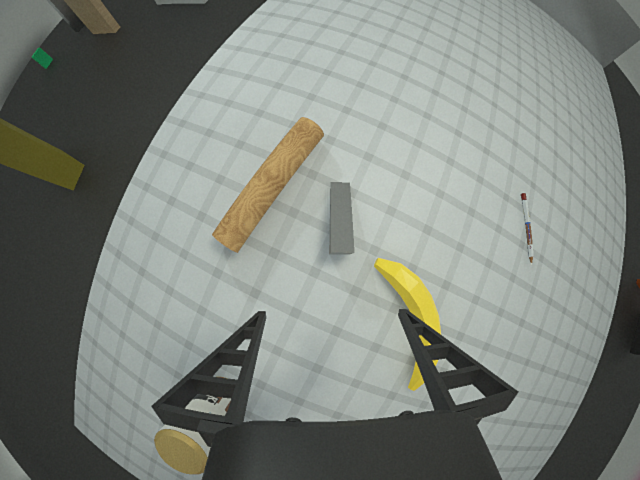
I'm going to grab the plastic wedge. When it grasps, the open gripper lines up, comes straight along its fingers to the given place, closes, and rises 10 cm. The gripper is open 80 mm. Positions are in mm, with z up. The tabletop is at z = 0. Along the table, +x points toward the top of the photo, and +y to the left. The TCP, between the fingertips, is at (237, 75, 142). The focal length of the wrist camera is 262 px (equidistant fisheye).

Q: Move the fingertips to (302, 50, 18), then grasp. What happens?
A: It's held firmly, and lifts cleanly.

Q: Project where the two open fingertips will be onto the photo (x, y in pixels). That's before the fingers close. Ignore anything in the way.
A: (311, 232) and (384, 232)

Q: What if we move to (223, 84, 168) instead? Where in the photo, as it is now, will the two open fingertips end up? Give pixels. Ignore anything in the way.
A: (240, 349) and (395, 348)

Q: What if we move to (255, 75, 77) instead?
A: (280, 279) and (375, 278)

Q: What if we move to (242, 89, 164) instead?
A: (232, 311) and (385, 311)

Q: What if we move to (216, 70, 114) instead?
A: (281, 336) and (391, 333)

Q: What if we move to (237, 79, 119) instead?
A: (266, 308) and (383, 307)

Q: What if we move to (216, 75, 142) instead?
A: (267, 347) and (397, 345)

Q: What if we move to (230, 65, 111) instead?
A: (289, 315) and (398, 313)
